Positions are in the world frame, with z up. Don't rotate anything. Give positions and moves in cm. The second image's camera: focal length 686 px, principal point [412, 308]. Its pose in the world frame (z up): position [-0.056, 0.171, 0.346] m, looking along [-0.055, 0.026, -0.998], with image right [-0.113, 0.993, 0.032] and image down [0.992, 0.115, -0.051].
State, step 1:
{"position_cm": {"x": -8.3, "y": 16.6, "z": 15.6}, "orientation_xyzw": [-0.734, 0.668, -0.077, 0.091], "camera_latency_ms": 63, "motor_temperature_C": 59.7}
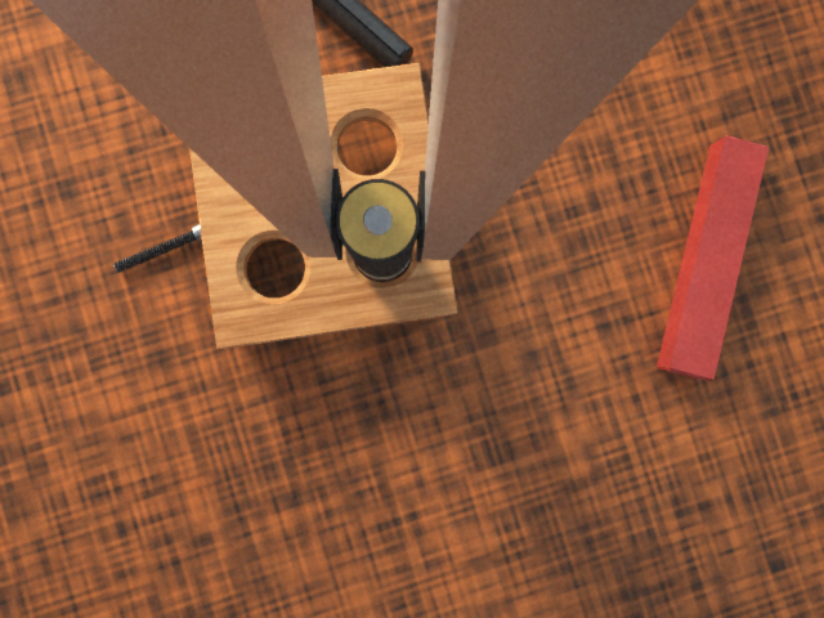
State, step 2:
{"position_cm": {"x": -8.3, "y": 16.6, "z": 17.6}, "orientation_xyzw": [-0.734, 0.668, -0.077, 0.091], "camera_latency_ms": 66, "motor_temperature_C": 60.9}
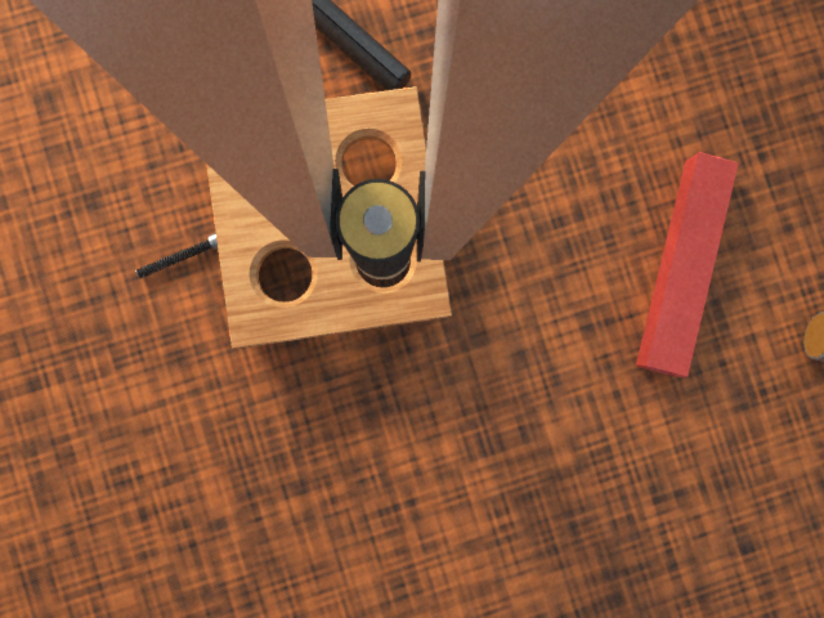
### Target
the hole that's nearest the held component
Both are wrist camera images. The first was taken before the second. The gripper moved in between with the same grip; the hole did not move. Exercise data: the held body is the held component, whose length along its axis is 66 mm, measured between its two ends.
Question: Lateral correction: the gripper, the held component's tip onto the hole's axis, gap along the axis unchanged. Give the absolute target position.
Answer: {"x": -8.3, "y": 16.6, "z": 17.6}
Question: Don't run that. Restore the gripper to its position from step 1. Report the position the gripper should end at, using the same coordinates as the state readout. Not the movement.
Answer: {"x": -8.3, "y": 16.6, "z": 15.6}
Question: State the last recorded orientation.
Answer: [-0.734, 0.668, -0.077, 0.091]
